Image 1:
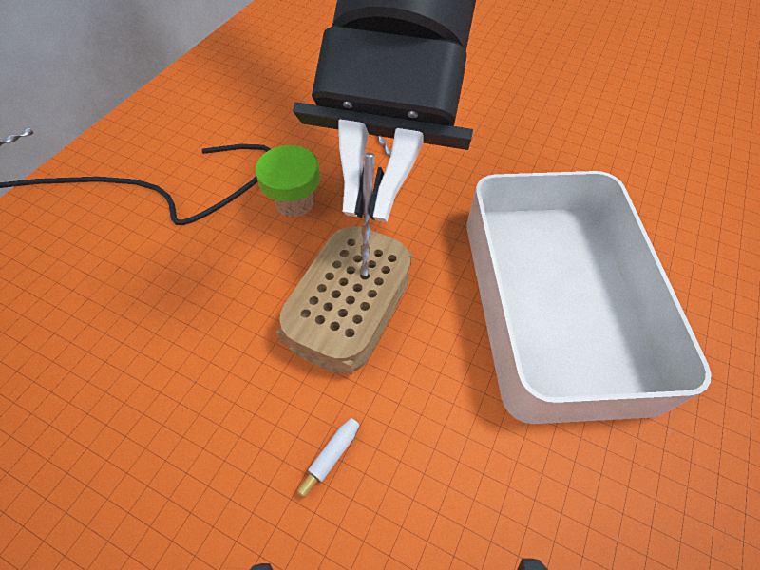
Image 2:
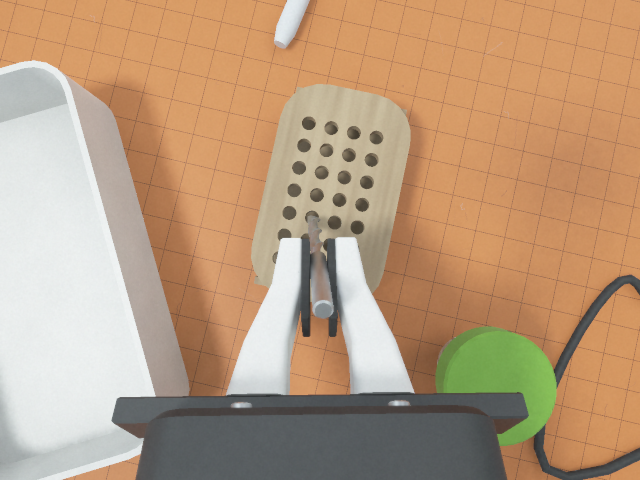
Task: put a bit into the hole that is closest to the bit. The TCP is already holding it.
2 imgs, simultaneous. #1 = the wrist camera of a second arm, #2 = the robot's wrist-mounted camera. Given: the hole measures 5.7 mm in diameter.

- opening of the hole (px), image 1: (364, 275)
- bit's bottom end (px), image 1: (363, 274)
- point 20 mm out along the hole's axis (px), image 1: (364, 256)
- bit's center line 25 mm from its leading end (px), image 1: (365, 237)
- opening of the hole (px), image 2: (312, 217)
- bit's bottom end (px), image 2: (313, 218)
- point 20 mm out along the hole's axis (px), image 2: (311, 212)
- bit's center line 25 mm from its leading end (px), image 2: (316, 241)
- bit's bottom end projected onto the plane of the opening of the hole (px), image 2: (313, 219)
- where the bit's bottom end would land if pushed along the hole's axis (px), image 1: (363, 274)
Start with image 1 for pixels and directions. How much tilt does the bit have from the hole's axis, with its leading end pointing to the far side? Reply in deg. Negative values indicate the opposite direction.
-23
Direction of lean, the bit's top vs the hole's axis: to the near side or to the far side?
far side
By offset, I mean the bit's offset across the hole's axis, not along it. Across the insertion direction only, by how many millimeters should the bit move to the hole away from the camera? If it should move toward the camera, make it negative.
-0.7 mm
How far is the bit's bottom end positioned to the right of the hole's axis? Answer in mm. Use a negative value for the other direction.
-0.5
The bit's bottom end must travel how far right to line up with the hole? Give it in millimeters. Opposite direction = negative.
0.5
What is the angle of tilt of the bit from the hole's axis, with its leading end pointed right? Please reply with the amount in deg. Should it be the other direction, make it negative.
-4
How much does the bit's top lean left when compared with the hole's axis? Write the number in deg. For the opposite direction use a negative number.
-4
